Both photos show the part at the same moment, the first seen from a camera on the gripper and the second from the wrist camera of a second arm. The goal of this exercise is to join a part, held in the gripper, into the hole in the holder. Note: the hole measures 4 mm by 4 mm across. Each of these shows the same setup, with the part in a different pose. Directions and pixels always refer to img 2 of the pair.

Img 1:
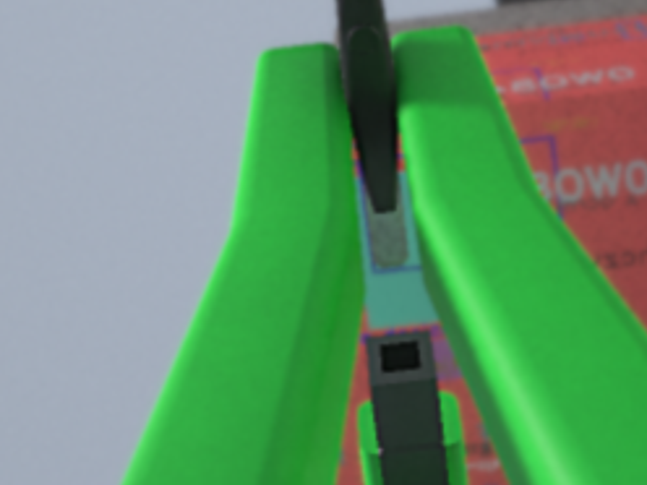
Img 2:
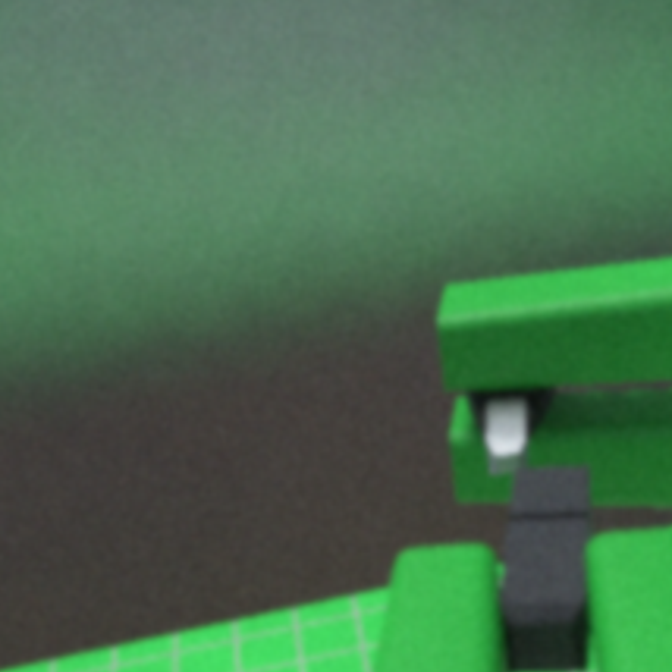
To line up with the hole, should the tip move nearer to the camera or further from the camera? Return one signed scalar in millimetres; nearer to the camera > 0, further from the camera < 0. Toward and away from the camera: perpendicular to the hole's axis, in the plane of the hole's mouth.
1.1
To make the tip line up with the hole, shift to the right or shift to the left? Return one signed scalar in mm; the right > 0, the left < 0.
4.8
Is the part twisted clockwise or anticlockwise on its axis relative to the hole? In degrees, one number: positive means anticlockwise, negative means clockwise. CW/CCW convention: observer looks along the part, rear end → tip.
0
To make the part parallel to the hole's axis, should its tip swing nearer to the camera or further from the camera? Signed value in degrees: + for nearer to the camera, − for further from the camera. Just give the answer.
-1
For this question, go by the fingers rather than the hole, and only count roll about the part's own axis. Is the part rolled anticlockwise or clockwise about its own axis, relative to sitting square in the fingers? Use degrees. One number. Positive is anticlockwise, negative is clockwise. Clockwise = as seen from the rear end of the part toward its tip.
0
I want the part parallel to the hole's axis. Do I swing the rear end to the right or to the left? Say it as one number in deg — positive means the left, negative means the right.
-3
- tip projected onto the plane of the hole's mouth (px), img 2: [501, 504]

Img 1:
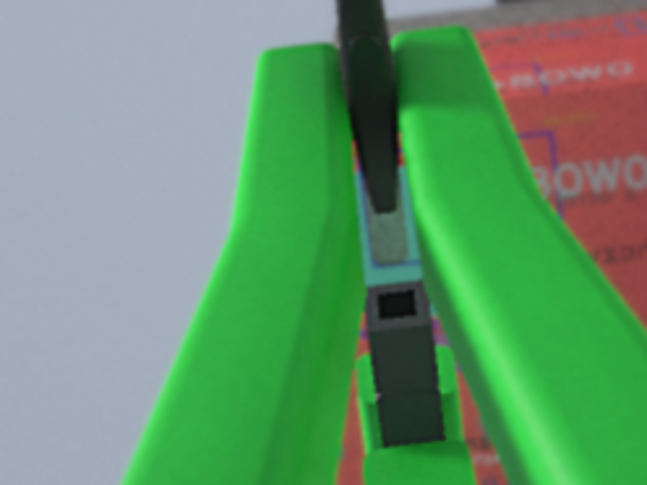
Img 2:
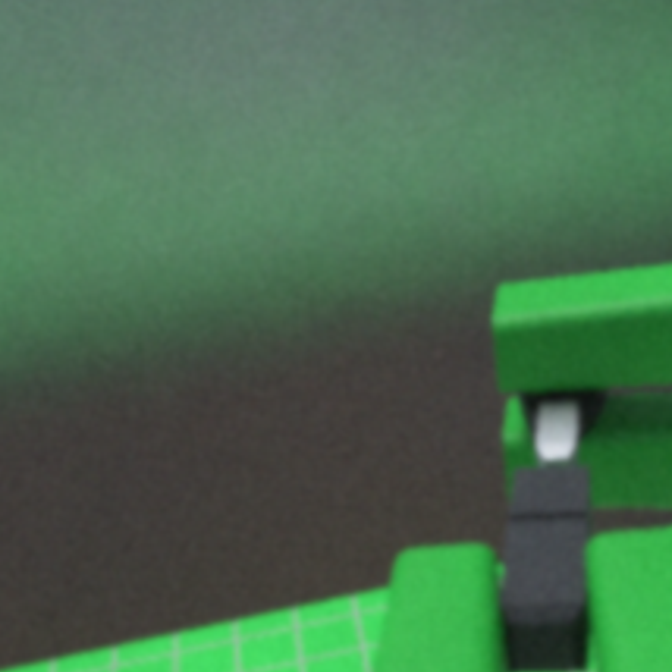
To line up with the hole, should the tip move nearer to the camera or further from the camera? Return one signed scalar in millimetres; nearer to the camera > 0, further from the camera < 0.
0.0
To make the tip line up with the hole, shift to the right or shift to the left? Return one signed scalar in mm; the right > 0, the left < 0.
0.0
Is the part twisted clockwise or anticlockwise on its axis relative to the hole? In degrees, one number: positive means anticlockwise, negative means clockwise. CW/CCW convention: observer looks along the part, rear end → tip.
0
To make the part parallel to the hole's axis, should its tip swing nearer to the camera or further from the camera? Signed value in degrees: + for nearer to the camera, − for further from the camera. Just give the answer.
0
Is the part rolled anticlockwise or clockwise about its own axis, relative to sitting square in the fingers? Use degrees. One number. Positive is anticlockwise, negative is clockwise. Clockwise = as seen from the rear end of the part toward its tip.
0
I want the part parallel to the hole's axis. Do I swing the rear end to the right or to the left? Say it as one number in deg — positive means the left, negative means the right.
0
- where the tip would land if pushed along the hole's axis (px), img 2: [554, 499]

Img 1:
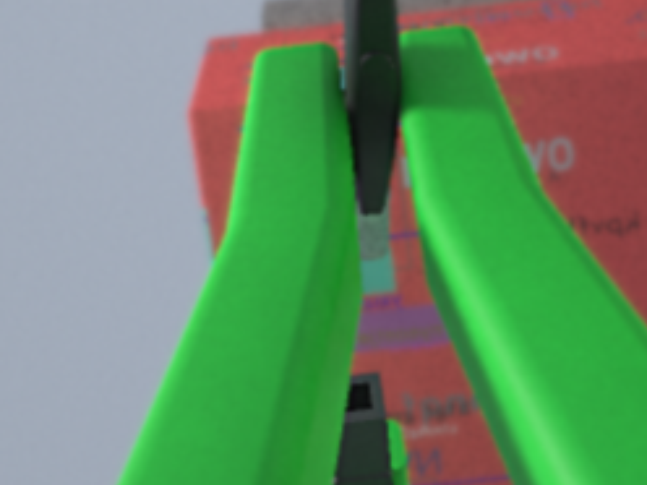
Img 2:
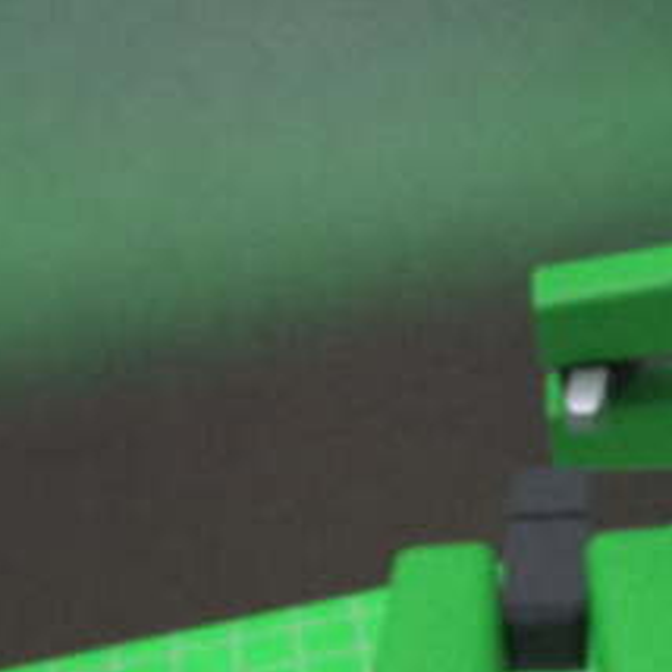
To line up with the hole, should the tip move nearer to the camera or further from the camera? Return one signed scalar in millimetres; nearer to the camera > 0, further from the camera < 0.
2.9
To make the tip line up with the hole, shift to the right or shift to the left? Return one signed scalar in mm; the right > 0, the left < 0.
-2.4
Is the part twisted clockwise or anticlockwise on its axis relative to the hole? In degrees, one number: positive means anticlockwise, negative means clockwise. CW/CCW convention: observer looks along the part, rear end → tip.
-2
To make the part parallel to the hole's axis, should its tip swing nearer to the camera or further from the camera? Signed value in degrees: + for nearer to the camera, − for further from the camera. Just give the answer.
-3
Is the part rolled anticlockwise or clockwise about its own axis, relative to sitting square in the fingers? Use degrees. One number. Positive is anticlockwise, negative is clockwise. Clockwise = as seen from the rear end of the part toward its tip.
1
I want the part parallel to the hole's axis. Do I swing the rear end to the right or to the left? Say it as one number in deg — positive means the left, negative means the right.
4
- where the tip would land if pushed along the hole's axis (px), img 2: [578, 528]

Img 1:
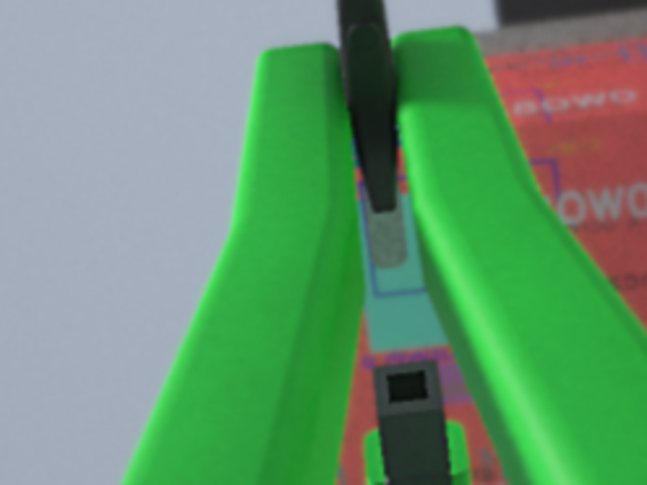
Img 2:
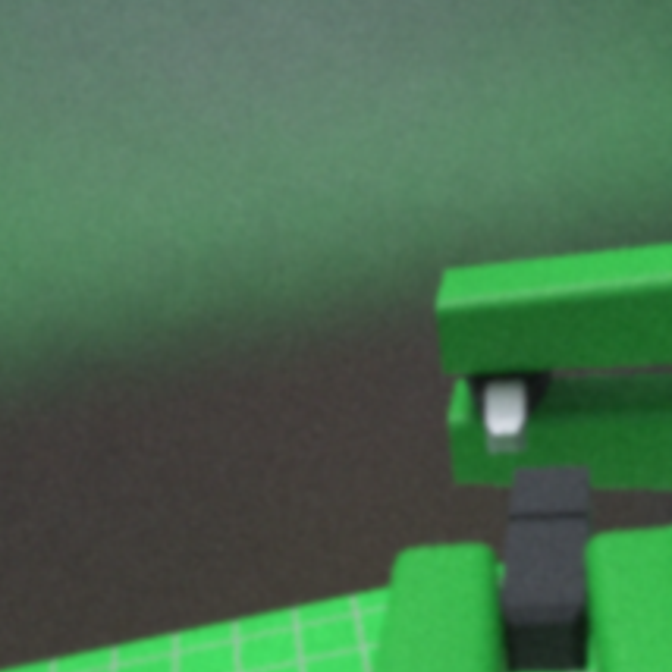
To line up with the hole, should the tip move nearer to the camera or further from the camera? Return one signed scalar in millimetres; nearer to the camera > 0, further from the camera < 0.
0.6
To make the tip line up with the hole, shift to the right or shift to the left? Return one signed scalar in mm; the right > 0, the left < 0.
5.2
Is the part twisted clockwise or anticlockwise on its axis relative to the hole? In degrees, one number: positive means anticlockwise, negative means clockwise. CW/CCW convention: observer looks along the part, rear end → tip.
0
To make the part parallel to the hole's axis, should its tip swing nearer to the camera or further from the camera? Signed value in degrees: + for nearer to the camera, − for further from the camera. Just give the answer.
-1
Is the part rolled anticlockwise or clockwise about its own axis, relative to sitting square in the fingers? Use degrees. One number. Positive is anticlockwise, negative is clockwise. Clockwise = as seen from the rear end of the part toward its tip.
0
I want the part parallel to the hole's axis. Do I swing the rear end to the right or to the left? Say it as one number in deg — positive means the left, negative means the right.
-3
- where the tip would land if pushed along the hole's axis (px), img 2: [498, 499]
